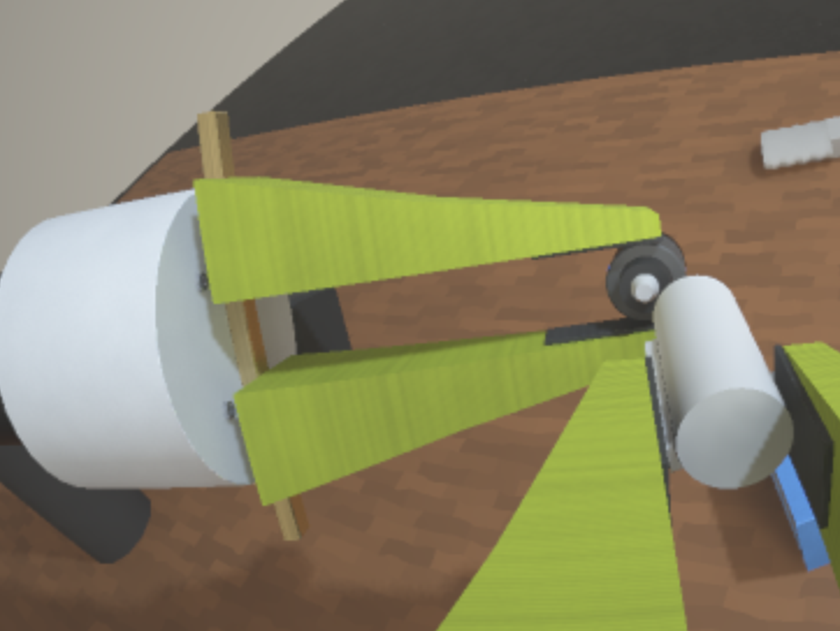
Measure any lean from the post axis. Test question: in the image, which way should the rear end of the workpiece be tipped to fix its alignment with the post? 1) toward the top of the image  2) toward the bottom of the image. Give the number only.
1
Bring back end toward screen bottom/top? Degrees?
Toward screen top, 10°
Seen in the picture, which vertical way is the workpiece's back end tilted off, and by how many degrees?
Down, 10°
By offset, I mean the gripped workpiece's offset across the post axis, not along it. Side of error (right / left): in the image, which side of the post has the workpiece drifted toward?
Right
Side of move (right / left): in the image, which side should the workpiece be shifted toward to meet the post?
Left
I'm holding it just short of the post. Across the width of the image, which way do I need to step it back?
To the left.
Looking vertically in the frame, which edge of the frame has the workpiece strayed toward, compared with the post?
The bottom edge
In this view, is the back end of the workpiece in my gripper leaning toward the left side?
No
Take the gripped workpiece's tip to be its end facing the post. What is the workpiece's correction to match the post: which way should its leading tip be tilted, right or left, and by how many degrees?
Right, 5 degrees
